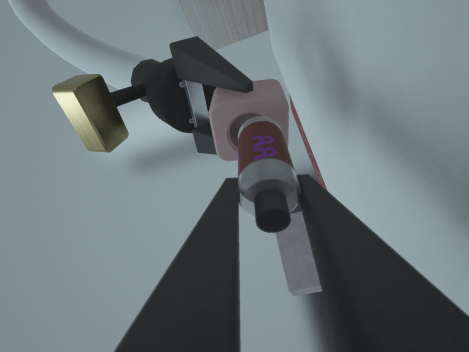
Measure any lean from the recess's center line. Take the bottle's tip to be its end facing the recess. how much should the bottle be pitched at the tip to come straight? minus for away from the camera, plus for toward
+2°
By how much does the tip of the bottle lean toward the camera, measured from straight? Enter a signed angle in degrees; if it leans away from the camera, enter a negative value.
-2°
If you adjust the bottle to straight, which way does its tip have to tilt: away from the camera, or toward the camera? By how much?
Toward the camera, 2 degrees
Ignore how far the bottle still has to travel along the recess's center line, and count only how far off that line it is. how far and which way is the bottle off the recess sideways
5 mm right
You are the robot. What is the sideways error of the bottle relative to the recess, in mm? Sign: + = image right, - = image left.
+5 mm
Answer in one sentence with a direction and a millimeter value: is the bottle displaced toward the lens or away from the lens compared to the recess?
It is displaced 4 mm toward the lens.
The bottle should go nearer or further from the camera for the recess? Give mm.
Further, 4 mm.
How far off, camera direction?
4 mm too close to the camera.
